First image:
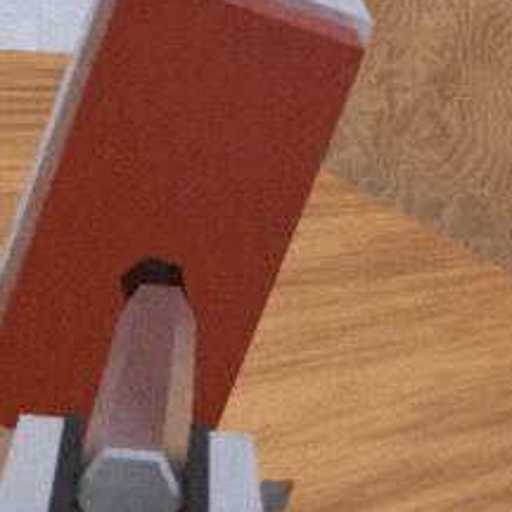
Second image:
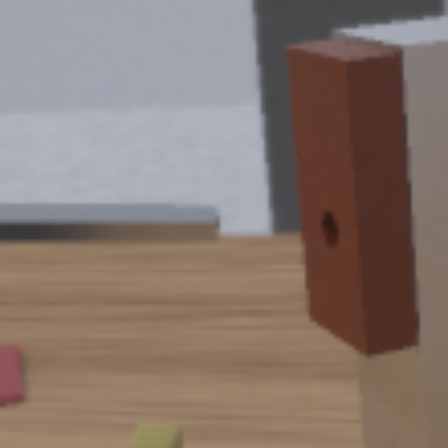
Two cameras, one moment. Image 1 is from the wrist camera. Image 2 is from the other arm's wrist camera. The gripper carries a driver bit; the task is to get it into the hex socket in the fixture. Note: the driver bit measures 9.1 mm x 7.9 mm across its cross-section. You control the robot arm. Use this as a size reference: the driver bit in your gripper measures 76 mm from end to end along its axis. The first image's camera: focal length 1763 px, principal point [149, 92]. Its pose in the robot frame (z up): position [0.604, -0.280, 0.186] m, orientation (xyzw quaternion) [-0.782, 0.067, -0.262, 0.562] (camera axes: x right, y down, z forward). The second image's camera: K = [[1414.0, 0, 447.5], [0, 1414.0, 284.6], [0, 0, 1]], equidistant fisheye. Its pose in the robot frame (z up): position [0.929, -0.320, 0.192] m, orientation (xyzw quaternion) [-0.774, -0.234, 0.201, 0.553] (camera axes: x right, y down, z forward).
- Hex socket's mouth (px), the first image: [153, 288]
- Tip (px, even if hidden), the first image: [158, 317]
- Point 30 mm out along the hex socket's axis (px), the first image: [152, 377]
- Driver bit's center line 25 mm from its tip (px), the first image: [151, 361]
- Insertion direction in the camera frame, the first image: [0.01, -0.24, 0.97]
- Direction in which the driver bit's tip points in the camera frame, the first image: [0.04, -0.06, 1.00]
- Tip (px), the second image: [215, 223]
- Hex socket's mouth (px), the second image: [330, 230]
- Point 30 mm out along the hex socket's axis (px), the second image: [205, 254]
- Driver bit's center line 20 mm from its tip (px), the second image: [125, 223]
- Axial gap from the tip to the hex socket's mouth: 27 mm
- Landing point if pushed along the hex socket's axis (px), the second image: [325, 203]
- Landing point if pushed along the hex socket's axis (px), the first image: [159, 244]
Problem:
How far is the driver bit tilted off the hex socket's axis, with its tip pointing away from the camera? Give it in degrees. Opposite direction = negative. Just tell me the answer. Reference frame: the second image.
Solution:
-2
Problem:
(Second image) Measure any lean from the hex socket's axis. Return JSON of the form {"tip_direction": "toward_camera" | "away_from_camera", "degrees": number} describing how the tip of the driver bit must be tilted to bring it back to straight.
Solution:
{"tip_direction": "away_from_camera", "degrees": 2}
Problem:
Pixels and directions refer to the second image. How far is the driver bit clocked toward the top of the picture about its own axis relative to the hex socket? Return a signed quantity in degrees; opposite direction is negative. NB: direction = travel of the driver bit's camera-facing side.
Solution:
+15
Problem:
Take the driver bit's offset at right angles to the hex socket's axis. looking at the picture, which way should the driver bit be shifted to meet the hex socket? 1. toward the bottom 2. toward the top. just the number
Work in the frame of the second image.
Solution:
1
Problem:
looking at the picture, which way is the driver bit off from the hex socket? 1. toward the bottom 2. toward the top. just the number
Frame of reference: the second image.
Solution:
2
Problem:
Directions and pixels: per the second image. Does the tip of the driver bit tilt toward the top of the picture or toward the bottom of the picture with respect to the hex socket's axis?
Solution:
Down
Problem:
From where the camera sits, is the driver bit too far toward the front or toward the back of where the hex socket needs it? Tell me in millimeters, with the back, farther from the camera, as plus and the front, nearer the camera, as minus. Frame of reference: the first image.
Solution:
-6 mm
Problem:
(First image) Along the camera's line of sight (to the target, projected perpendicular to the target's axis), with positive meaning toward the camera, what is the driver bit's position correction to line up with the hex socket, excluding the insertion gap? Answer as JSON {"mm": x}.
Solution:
{"mm": -6}
